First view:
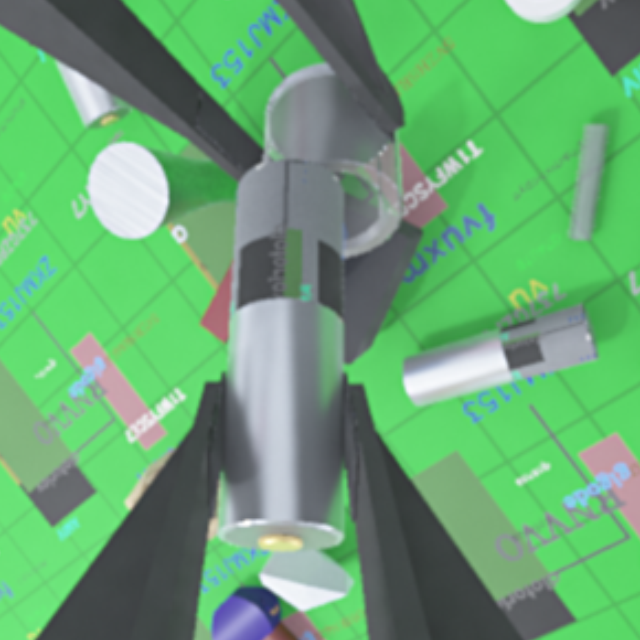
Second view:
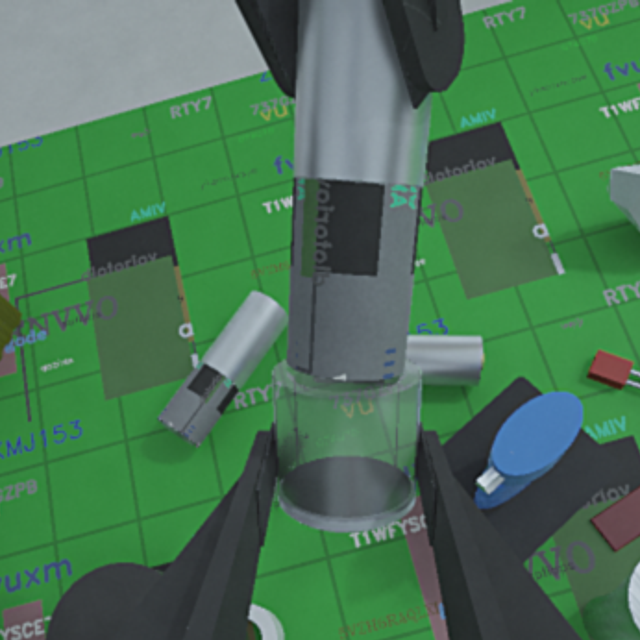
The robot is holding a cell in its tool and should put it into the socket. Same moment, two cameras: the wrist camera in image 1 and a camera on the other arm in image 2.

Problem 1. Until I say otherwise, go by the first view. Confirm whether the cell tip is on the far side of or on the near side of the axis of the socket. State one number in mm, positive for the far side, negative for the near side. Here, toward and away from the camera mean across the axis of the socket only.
-12
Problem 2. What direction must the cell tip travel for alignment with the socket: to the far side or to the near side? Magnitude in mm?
far side, 12 mm
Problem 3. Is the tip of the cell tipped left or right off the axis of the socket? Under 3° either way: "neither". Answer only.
neither
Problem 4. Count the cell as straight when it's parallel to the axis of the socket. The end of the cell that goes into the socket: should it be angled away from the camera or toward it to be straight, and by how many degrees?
Away from the camera, 6°
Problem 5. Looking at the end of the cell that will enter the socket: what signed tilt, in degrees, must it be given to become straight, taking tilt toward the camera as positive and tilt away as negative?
-6°
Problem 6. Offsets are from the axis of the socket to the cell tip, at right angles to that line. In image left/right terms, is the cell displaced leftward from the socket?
Yes
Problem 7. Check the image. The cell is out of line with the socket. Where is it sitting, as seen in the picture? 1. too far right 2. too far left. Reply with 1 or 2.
2
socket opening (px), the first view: [332, 213]
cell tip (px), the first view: [290, 193]
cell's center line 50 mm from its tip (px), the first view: [283, 426]
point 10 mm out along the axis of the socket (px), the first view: [333, 250]
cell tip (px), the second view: [345, 366]
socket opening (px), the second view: [346, 370]
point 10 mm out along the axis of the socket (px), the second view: [346, 321]
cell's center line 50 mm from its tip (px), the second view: [368, 39]
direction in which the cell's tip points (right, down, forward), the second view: [-0.07, 0.92, 0.38]
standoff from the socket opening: 6 mm
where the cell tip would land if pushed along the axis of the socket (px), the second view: [345, 396]
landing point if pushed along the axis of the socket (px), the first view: [290, 171]
